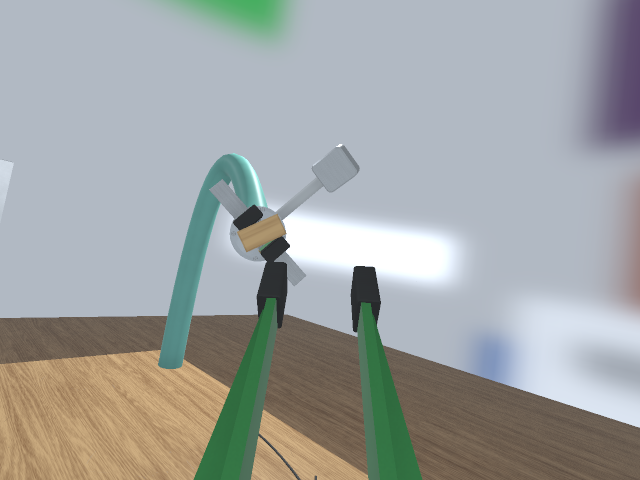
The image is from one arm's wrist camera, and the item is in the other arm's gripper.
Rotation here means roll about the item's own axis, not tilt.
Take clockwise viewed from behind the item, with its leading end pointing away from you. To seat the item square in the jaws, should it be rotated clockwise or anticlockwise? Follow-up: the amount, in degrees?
15.7° clockwise

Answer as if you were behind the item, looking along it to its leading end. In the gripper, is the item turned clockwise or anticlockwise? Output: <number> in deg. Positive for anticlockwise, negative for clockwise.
+15.7

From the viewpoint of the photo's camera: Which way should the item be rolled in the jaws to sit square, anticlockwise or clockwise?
anticlockwise
